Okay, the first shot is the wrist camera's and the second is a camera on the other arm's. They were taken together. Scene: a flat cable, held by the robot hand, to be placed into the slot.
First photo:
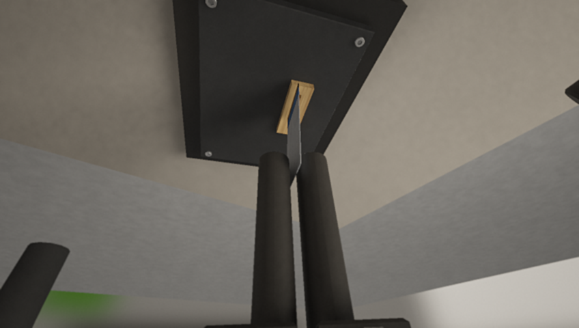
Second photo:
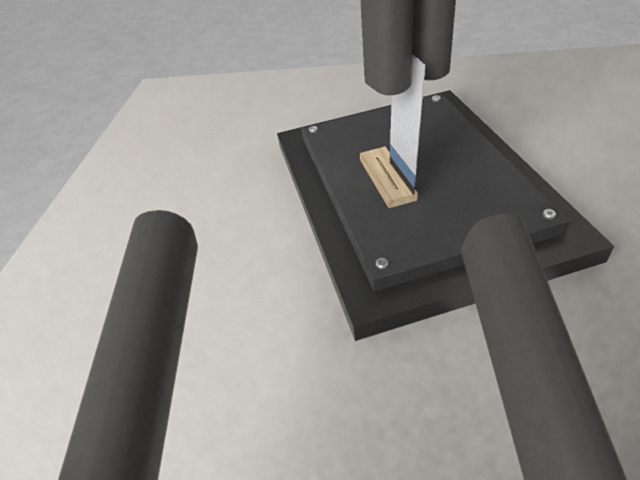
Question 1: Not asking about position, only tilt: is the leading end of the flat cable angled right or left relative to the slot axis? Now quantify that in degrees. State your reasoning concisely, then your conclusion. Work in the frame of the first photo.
Leading end at (292, 101)
50 mm back along its center line: (293, 173)
If it were straight, that would be at (298, 173)
The difference has a component of 5.2 px left
At about 2.3 px/mm, that's 5.2 / 2.3 = 2.3 mm
Its back end leans asin(2.3 / 50) = 3° that way, so its leading end points right
So: right, 3 degrees

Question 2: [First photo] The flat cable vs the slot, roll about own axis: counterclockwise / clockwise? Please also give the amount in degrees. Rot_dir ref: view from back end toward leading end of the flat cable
counterclockwise, 2 degrees

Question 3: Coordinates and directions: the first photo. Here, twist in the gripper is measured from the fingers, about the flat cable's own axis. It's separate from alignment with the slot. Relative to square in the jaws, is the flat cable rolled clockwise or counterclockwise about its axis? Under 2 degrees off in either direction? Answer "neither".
clockwise

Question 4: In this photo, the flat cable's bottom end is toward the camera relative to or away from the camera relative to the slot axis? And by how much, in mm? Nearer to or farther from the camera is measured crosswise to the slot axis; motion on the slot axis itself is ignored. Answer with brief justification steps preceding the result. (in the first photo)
The first photo: leading end at (292, 101), slot at (293, 112)
The second photo: leading end at (401, 178), slot at (386, 171)
Let g be the gap along the axis, d the offset away from the first photo's camera, and s the offset to the right in the first photo
s ≈ -0.1 mm
In the first photo it looks -5.9 mm out along the axis: 0.64 g + 0.77 d = -5.9
In the second photo it looks 6.0 mm across the axis (right is positive): -0.64 d - 0.77 s = 6.0
Solving: g = 1.9 mm, d = -9.3 mm
So: toward, 9.3 mm
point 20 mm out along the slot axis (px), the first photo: (295, 136)
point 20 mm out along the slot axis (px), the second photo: (386, 132)
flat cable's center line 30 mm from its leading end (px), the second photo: (405, 114)
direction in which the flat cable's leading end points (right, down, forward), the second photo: [0.06, 0.72, 0.69]
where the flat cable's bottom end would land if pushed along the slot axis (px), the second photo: (401, 181)
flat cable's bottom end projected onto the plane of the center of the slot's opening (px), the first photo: (292, 99)

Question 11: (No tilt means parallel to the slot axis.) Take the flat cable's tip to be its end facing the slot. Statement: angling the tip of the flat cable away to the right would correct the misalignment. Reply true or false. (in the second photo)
true

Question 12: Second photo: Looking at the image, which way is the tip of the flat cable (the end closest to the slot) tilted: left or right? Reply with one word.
left

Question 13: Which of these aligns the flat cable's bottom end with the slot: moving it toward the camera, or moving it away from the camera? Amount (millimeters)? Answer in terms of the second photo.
away, 6.8 mm

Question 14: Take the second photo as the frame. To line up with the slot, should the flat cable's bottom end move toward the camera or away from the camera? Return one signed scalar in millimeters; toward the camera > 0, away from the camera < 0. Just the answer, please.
-6.8
